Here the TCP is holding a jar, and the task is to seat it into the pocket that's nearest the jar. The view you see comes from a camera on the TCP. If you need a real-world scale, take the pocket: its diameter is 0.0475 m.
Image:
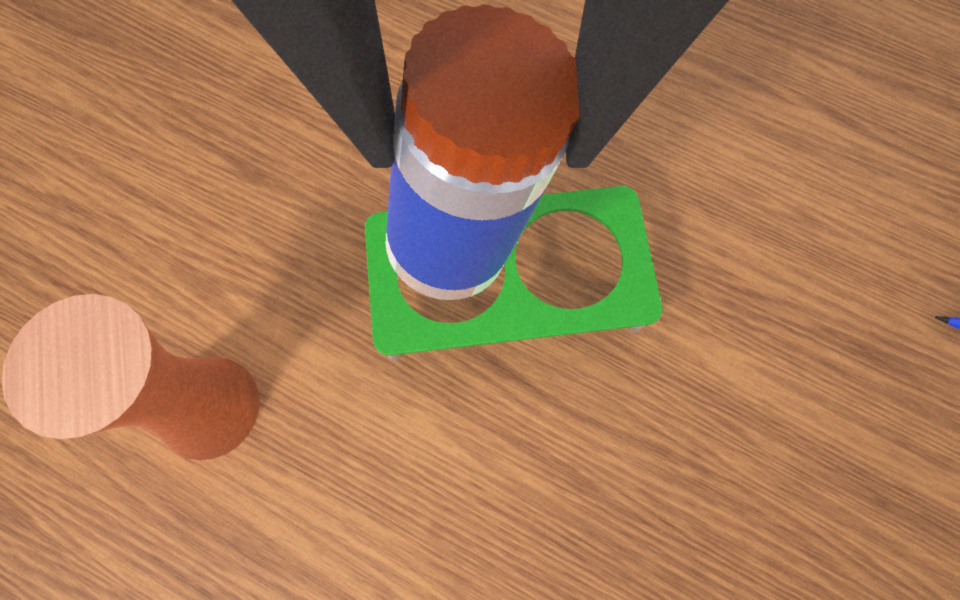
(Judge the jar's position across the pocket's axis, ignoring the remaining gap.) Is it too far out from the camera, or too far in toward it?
Too far in toward the camera, 5.3 mm.
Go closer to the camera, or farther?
Farther.
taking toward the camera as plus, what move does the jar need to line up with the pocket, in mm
-5.3 mm
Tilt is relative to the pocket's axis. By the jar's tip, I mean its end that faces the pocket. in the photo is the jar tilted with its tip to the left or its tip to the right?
left
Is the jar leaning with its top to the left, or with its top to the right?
Top to the right
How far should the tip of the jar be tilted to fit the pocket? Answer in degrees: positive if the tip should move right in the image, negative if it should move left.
+10°
